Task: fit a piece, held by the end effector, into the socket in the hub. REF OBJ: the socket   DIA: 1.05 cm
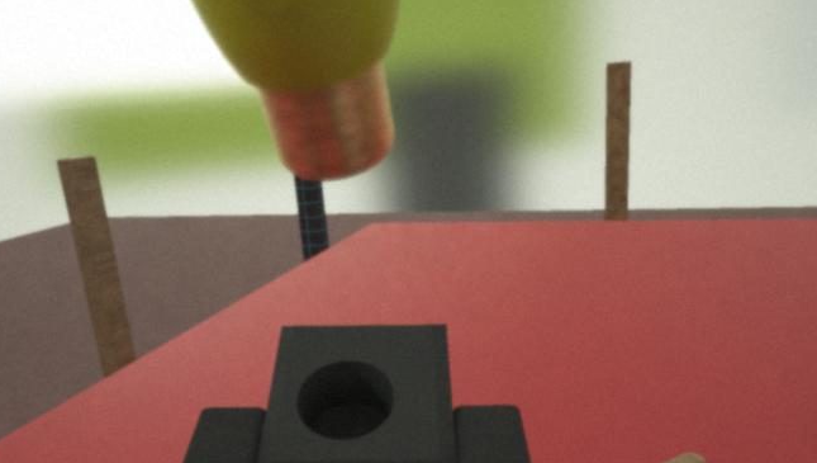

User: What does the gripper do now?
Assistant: Tilt the piece's rear end 7.4° right and 3.0° away from the camera, pivoting on its tip. Shift the piece 2 mm left and 1 mm towards the camera. Then push it straight in.
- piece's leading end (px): (337, 146)
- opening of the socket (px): (345, 398)
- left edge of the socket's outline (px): (296, 403)
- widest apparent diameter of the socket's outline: 98 px
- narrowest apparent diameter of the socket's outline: 78 px
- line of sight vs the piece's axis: 56.6°
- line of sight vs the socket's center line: 37.6°
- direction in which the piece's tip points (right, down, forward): [0.13, 0.68, 0.72]
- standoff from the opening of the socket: 30 mm
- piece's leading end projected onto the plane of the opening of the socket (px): (358, 386)
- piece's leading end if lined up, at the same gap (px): (318, 157)
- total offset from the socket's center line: 2 mm
